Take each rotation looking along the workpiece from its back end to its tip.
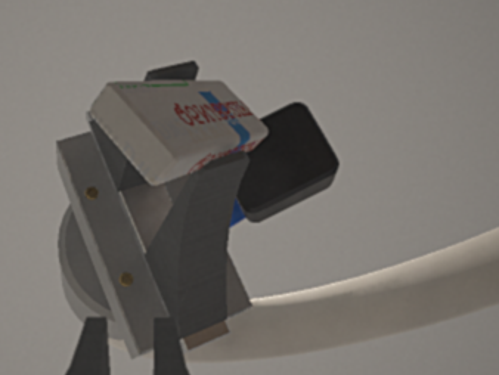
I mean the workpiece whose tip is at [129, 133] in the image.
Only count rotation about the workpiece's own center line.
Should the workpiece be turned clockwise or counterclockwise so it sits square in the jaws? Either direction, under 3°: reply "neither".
Counterclockwise
